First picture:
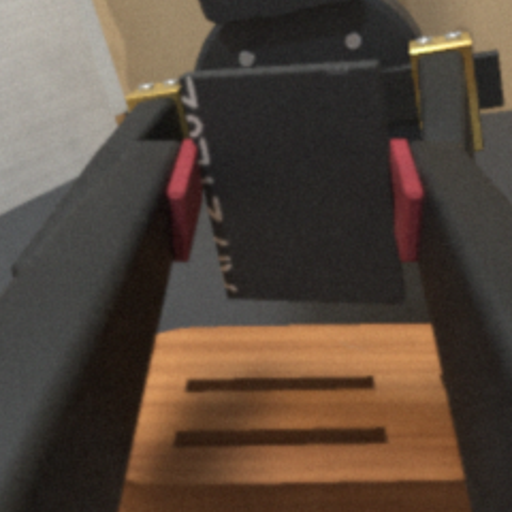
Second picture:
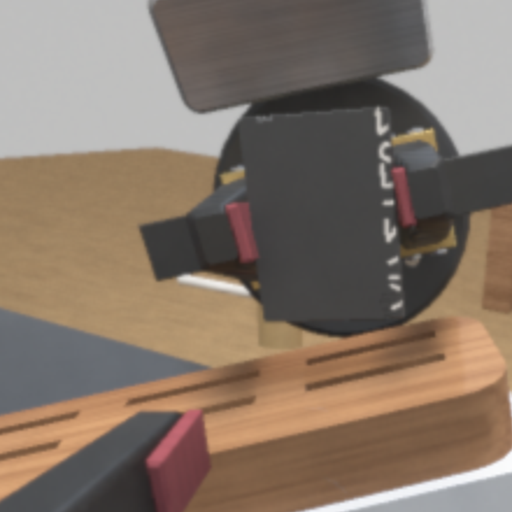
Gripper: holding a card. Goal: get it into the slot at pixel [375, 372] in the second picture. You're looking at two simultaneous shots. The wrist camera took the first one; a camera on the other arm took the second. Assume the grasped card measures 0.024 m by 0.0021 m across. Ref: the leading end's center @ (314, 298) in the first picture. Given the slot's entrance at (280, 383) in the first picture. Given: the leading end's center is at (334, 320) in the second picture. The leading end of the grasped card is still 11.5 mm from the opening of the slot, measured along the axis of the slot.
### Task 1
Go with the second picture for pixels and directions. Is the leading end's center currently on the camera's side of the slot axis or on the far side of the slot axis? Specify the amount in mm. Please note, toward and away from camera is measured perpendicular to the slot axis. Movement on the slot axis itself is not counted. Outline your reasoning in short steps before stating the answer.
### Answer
The second picture: leading end at (334, 320), slot at (375, 372)
The first picture: leading end at (314, 298), slot at (280, 383)
Let g be the gap along the axis, d the offset away from the second picture's camera, and s the offset to the right in the second picture
s ≈ -4.7 mm
In the second picture it looks 10.0 mm out along the axis: 0.93 g + 0.38 d + 0.01 s = 10.0
In the first picture it looks 10.9 mm out along the axis: 0.87 g - 0.49 d - 0.02 s = 10.9
Solving: g = 11.5 mm, d = -1.7 mm
Final answer: Camera's side, 1.7 mm

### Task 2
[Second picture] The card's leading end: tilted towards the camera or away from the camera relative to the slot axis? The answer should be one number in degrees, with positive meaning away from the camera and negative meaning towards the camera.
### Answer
-10

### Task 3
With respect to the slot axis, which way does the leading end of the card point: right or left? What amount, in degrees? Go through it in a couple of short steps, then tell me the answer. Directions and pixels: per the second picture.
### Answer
Leading end at (334, 320)
30 mm back along its center line: (314, 127)
If it were straight, that would be at (283, 130)
The difference has a component of 30.4 px right
At about 6.6 px/mm, that's 30.4 / 6.6 = 4.6 mm
Its back end leans asin(4.6 / 30) = 9° that way, so its leading end points left
Final answer: Left, 9 degrees

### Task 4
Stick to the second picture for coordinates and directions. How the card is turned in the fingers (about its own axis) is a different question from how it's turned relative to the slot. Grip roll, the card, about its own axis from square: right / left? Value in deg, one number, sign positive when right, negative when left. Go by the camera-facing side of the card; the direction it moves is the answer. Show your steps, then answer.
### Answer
Across its leading end, its midline runs from (266, 322) to (403, 318)
Square in the fingers, that would run from (261, 325) to (405, 315)
So it's rolled about 16° left
Final answer: -16

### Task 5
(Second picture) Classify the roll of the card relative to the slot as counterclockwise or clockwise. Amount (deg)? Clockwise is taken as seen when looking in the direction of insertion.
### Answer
Clockwise, 17 degrees

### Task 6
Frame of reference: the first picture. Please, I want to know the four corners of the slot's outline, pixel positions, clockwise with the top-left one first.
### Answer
(187, 378), (373, 375), (376, 389), (184, 392)

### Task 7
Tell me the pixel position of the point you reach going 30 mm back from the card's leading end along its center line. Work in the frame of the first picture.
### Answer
(278, 85)

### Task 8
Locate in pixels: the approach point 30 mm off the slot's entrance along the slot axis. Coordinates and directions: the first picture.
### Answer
(277, 167)

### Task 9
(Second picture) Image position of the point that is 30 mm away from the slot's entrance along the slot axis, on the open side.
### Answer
(333, 200)

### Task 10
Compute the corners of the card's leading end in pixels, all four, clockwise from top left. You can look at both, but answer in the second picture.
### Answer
(264, 323), (268, 321), (405, 317), (402, 319)

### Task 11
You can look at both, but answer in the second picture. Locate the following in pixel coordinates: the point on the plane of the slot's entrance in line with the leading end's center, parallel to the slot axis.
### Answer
(350, 381)

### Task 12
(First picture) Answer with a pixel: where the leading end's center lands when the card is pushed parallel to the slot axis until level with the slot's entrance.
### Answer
(314, 376)
